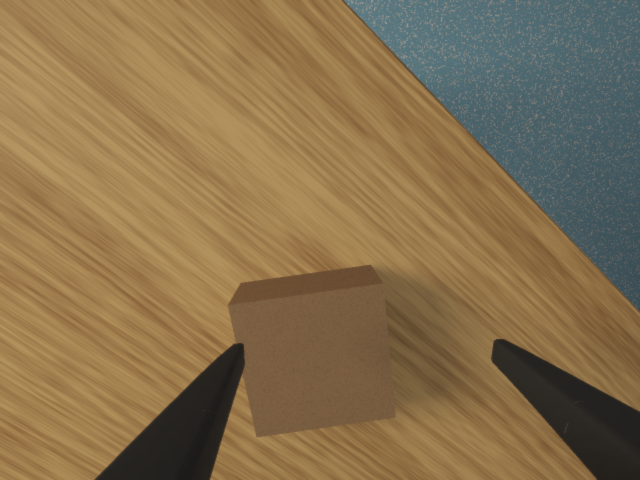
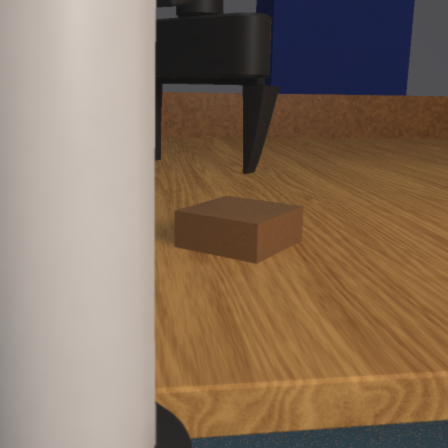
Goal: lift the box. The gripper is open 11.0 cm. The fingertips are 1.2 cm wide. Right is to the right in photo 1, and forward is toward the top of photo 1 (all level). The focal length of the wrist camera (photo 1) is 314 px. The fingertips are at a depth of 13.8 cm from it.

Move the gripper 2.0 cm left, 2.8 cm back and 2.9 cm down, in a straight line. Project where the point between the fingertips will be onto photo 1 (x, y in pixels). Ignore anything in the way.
(321, 368)

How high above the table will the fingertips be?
4.6 cm

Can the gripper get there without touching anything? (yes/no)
yes

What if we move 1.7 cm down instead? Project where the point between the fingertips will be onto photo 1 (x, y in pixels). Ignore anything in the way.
(363, 332)

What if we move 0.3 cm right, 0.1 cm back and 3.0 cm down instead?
(365, 320)
